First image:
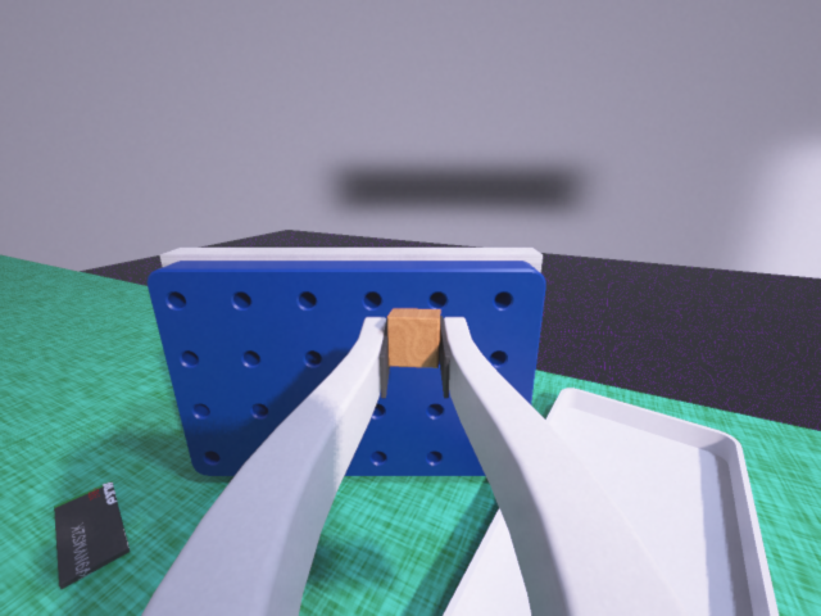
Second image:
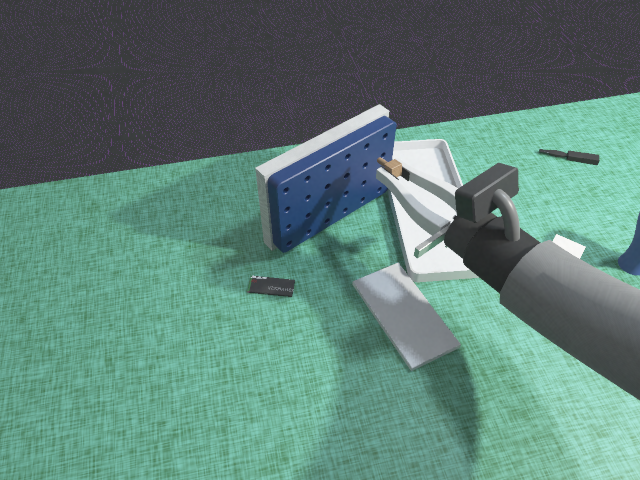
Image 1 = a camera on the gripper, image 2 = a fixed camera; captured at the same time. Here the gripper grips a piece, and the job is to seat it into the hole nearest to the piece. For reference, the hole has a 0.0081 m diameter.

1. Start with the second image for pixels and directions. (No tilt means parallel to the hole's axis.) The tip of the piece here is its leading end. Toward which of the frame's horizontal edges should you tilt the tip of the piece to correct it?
Toward the top edge
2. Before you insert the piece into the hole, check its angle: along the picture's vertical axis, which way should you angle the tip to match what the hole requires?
Up
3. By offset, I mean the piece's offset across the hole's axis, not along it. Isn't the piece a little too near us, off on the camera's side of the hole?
Yes
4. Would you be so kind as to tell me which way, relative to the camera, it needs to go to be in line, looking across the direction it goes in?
Away from the camera
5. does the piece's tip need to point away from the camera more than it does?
no
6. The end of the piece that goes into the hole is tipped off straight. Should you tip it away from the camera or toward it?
toward
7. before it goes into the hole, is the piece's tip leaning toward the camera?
no
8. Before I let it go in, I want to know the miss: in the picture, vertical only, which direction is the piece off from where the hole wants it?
Down
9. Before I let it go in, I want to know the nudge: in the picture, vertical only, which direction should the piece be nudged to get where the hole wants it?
Up
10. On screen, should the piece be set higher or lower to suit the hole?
higher
